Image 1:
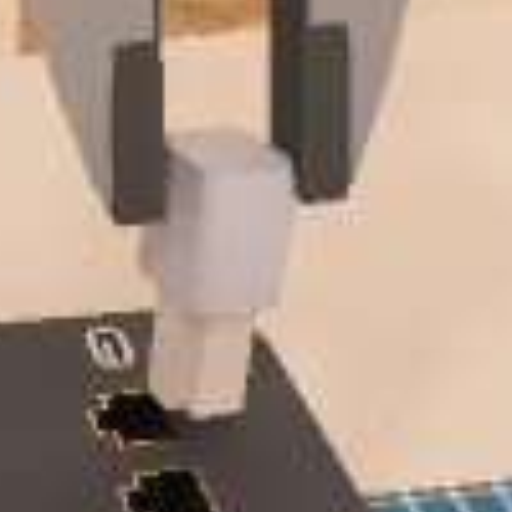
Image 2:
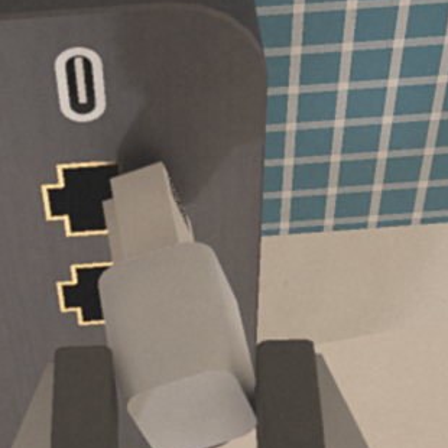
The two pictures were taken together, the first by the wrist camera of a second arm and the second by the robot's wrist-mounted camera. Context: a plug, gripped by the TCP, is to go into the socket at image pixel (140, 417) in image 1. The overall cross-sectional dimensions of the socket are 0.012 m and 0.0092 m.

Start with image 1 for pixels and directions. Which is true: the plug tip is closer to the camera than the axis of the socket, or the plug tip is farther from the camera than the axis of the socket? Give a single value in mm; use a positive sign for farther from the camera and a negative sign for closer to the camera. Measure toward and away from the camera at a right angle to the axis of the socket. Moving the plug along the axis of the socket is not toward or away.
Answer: 3.0

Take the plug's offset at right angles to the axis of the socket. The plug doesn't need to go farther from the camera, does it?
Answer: No, it doesn't.

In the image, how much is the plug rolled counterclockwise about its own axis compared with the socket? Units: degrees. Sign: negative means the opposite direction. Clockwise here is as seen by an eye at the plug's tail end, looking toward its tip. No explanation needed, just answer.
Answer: 16

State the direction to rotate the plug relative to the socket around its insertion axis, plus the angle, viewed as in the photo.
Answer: clockwise, 16°

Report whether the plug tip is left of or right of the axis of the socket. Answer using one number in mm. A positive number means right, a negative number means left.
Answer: 6.6

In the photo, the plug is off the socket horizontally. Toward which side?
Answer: The right side

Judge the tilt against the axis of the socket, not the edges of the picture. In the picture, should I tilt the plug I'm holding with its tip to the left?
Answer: No

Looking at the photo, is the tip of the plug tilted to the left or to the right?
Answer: To the left.
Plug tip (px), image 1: (195, 394)
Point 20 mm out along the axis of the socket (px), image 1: (143, 271)
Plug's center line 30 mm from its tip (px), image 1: (222, 170)
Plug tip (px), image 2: (150, 199)
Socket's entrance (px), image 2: (93, 199)
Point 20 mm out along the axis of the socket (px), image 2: (99, 324)
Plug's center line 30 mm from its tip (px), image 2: (189, 395)
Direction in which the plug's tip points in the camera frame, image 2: [-0.15, -0.78, 0.61]
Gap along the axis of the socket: 1.9 mm
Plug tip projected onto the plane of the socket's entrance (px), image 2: (149, 188)
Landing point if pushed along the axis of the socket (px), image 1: (194, 407)
